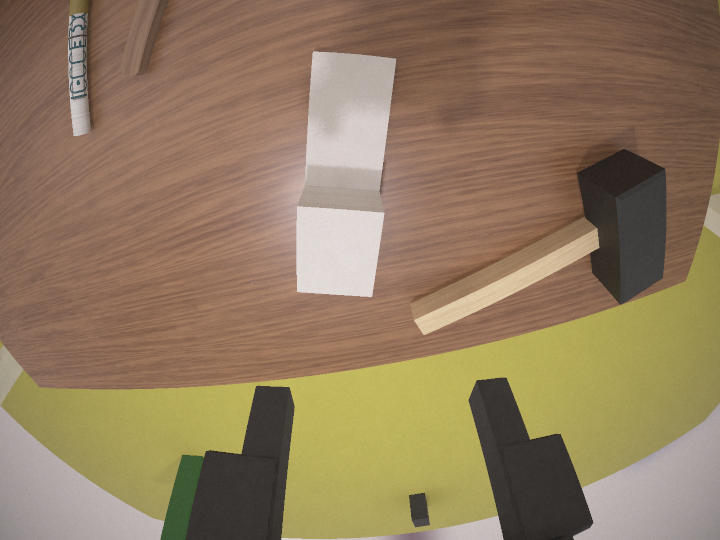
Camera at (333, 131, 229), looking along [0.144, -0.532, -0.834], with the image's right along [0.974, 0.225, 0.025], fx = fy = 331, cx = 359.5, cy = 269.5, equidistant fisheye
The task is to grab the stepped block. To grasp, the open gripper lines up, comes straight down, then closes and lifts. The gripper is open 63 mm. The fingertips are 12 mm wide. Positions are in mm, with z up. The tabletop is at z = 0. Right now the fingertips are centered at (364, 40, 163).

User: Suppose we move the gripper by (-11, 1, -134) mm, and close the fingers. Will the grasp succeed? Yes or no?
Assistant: No

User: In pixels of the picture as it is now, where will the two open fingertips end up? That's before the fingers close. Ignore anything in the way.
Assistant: (304, 220) and (399, 219)
